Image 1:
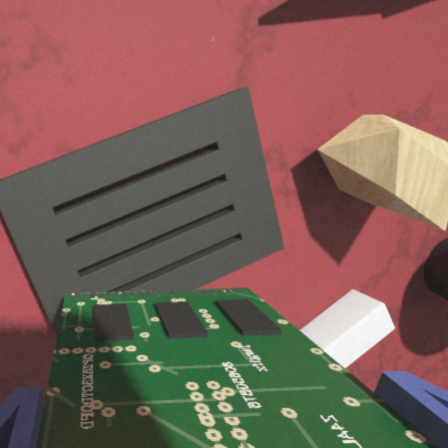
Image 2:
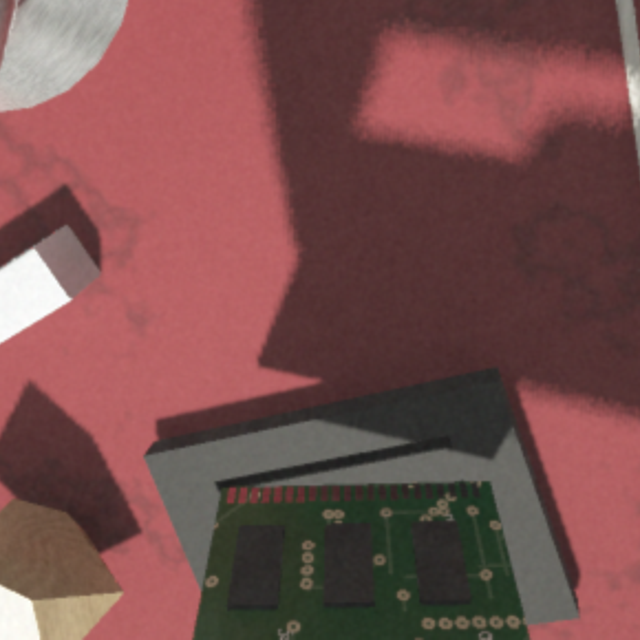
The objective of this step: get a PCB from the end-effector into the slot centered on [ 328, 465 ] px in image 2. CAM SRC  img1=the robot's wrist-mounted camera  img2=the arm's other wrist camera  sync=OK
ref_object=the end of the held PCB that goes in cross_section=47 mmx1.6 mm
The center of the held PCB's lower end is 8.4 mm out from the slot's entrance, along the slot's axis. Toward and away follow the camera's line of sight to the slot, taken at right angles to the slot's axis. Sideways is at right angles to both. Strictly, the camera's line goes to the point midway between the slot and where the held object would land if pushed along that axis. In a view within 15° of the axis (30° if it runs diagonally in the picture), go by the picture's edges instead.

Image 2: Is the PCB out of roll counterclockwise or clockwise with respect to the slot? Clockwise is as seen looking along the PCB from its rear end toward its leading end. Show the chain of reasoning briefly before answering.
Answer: Across its leading end, its midline runs from (224, 490) to (487, 483)
Matched to the slot, that would run from (234, 524) to (481, 448)
So it's rolled about 19° clockwise
So: clockwise

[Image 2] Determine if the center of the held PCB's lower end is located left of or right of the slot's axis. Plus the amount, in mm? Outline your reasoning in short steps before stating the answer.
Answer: Leading end at (355, 487), slot at (328, 465)
Gap along the axis ≈ 8.4 mm
Pushed straight in, it lands at (364, 456)
Its miss has a component of 31.7 px right
Scale that way ≈ 5.42 px/mm
Offset = 31.7 / 5.42 = 5.8 mm
So: 5.8 mm right

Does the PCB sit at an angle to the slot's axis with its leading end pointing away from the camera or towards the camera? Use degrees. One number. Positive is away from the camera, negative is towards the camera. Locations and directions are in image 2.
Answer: 0

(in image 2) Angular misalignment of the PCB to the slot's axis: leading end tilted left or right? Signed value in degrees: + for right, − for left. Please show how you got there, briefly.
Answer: Leading end at (355, 487)
20 mm back along its center line: (358, 584)
If it were straight, that would be at (332, 575)
The difference has a component of 27.7 px right
At about 6.74 px/mm, that's 27.7 / 6.74 = 4.1 mm
Its rear end leans asin(4.1 / 20) = 12° that way, so its leading end points left
So: -12

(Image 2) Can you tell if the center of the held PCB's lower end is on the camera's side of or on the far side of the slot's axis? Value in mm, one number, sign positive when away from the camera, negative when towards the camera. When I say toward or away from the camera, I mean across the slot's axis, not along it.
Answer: -4.4

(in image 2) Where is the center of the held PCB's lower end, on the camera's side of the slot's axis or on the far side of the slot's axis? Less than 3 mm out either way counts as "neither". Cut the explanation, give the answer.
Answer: camera's side

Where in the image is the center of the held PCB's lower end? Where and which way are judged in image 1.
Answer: (156, 293)

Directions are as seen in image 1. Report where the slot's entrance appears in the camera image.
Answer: (168, 269)

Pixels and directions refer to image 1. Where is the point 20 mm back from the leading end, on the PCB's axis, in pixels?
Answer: (174, 330)

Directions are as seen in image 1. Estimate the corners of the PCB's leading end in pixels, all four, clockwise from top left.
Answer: (66, 293), (245, 286), (245, 292), (67, 299)

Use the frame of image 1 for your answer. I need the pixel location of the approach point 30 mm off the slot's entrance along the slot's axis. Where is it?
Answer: (228, 321)

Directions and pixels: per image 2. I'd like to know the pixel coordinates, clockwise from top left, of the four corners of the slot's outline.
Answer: (214, 482), (447, 436), (451, 446), (218, 491)

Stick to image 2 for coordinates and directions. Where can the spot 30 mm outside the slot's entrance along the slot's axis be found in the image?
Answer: (286, 592)

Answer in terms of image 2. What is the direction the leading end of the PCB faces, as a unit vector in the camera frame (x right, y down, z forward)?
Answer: [0.00, -0.28, 0.96]

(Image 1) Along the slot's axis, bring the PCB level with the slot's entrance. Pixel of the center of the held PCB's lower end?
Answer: (145, 280)

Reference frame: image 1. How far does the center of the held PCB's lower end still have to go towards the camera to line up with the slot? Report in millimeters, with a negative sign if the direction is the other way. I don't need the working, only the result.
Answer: -2.7

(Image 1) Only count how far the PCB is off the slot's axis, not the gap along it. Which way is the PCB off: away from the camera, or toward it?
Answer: toward
